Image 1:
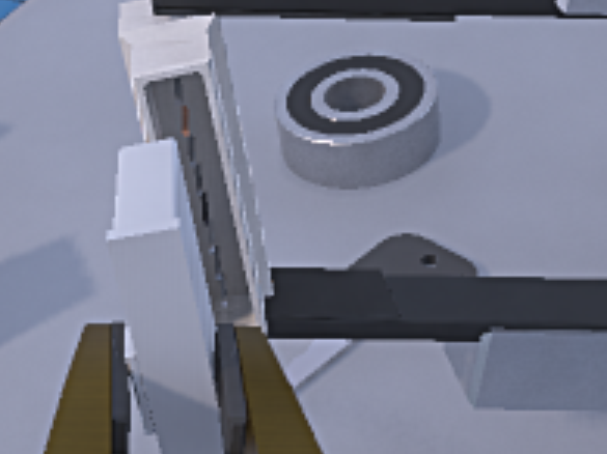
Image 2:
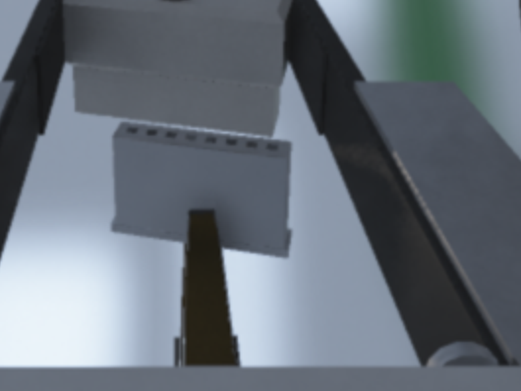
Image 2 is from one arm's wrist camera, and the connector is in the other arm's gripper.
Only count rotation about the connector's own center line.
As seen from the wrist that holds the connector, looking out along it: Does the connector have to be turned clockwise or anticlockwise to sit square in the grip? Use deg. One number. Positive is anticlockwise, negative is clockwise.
-14
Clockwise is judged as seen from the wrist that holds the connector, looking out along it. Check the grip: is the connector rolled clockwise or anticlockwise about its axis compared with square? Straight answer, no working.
Anticlockwise
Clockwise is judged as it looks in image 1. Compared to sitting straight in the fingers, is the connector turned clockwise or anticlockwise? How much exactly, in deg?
Anticlockwise, 14°
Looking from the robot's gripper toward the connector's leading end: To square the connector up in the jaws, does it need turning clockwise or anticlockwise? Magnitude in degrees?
Clockwise, 14°
